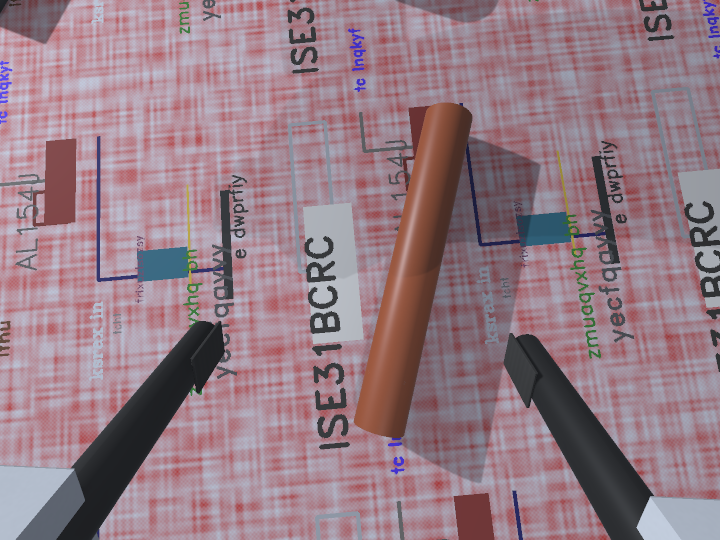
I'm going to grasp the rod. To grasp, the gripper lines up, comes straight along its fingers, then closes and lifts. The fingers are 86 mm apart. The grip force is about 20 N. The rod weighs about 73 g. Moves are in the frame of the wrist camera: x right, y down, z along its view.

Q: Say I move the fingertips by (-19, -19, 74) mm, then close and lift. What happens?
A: A finger hits the rod on the way in.

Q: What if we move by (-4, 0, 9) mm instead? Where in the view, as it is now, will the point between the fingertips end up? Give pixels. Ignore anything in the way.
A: (352, 337)

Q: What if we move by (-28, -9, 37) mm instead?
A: (292, 302)

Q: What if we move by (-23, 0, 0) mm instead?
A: (289, 342)

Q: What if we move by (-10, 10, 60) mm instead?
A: (340, 339)

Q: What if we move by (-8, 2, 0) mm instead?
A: (336, 350)

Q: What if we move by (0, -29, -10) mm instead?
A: (364, 245)

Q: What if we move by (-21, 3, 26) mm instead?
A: (307, 338)
